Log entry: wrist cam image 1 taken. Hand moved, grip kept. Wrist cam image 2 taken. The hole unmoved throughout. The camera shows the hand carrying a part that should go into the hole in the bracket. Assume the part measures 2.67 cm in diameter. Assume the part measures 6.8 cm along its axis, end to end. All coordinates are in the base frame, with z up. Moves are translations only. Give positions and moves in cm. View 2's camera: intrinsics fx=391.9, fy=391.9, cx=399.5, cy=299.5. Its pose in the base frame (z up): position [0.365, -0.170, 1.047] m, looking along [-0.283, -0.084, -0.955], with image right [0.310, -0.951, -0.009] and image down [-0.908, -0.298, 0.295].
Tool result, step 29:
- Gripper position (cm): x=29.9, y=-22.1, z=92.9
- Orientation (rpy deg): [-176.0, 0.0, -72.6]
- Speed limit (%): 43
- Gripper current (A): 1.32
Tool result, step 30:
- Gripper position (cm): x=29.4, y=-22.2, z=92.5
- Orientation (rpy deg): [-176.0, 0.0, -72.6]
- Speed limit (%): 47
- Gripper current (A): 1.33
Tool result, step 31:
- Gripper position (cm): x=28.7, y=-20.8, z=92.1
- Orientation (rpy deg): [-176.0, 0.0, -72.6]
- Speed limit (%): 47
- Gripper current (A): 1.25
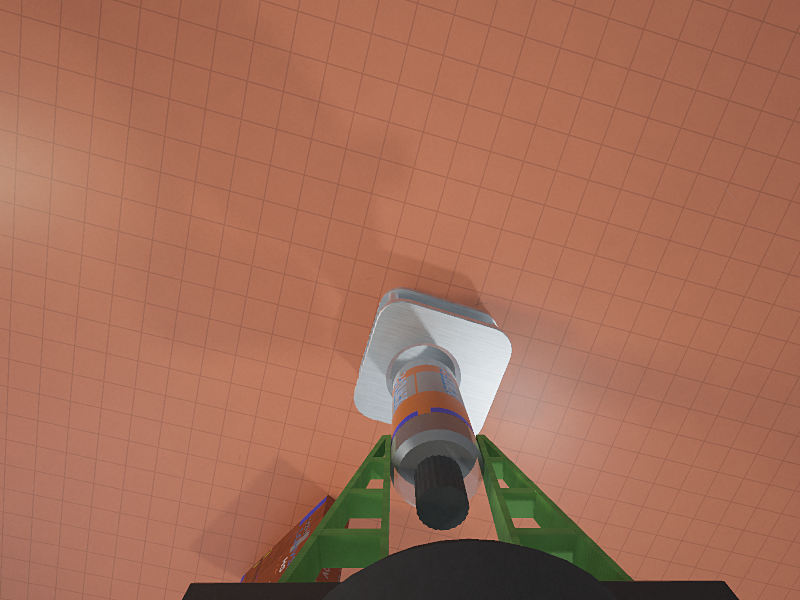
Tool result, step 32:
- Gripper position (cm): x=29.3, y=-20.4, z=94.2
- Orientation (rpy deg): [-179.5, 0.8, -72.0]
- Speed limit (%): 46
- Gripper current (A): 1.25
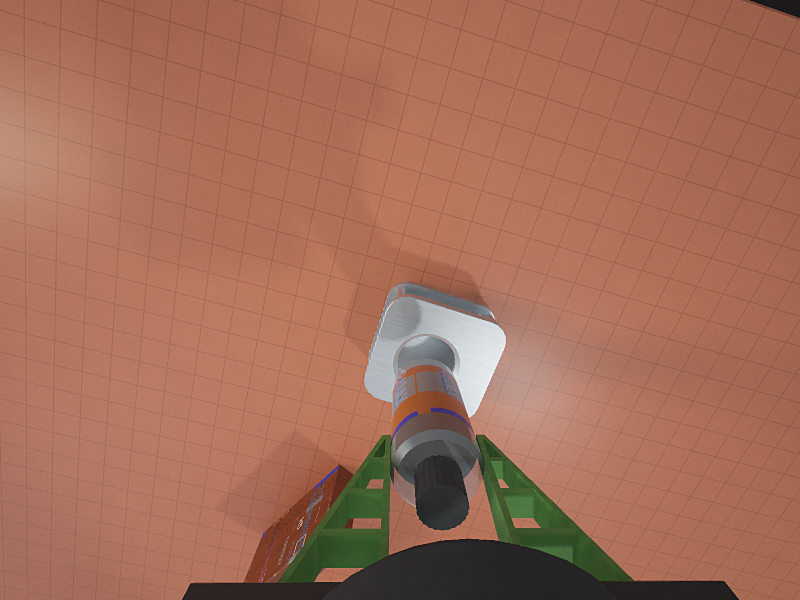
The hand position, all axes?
x=29.3, y=-20.4, z=94.2
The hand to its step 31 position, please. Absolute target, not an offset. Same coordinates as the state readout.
x=28.7, y=-20.8, z=92.1
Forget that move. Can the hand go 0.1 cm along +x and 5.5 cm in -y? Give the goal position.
x=29.4, y=-25.9, z=94.2
